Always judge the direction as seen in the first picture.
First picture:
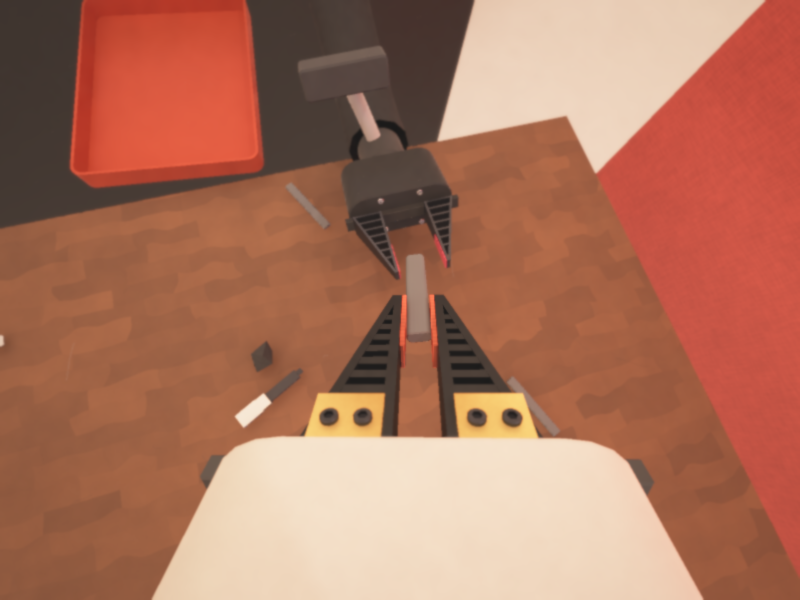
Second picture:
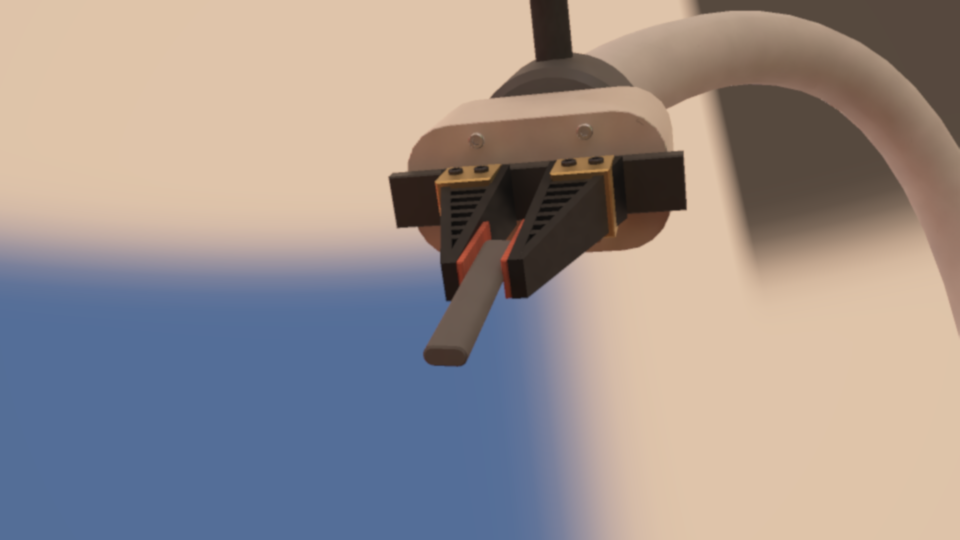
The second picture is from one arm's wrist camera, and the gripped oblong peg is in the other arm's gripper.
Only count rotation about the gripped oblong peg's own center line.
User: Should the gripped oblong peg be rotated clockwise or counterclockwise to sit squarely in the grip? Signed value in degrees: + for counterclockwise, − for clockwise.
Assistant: -5
